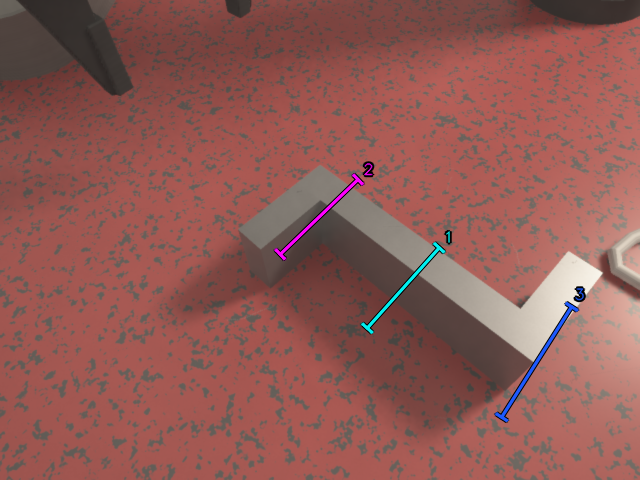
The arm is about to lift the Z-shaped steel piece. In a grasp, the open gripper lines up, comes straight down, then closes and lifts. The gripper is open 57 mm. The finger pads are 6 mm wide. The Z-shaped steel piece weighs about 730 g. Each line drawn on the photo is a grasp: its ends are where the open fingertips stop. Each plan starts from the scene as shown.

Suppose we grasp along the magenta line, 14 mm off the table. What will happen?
A finger hits the Z-shaped steel piece on the way in.

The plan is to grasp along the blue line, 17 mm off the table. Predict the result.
A finger hits the Z-shaped steel piece on the way in.
